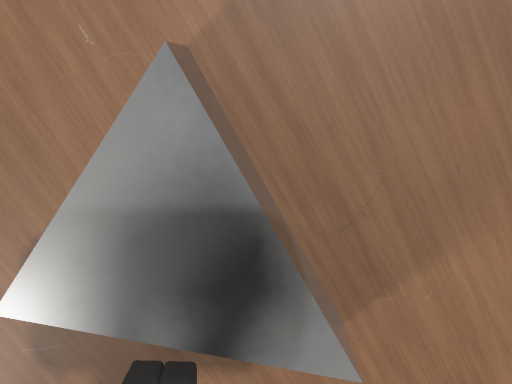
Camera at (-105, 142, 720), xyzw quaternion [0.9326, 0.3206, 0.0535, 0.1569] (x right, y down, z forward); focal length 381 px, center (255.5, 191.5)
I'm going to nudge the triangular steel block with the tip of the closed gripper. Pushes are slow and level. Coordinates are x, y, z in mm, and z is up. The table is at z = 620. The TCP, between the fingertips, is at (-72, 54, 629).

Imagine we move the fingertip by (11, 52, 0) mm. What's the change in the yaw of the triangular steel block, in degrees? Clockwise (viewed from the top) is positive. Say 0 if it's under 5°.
-33

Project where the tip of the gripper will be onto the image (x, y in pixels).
(305, 276)

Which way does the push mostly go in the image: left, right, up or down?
right
